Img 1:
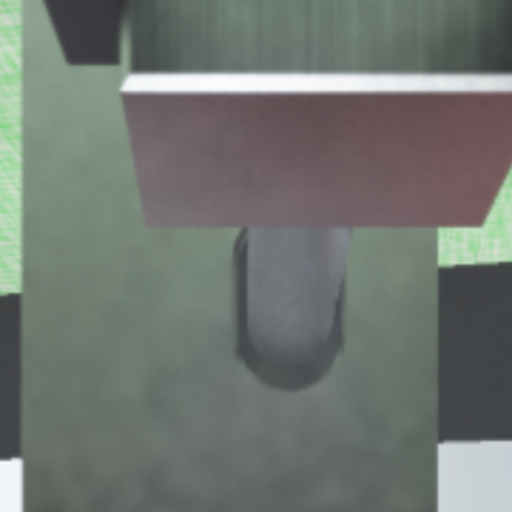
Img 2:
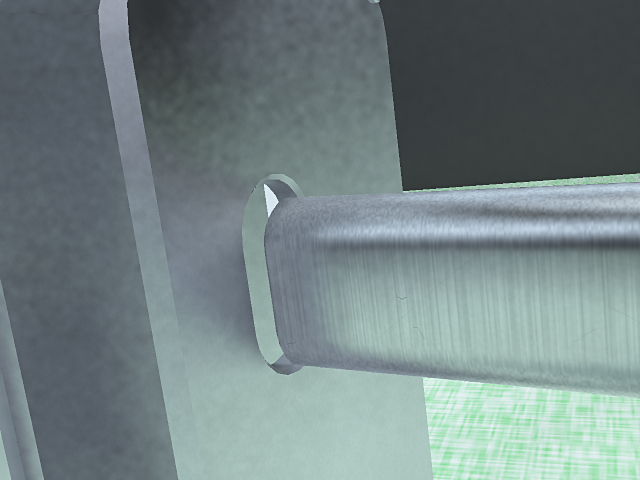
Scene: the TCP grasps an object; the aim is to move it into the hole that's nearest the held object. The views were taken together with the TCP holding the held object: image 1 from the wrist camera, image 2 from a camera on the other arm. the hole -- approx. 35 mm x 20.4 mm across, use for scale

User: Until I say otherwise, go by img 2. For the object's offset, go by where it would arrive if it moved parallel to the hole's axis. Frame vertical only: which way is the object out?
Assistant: Toward the bottom
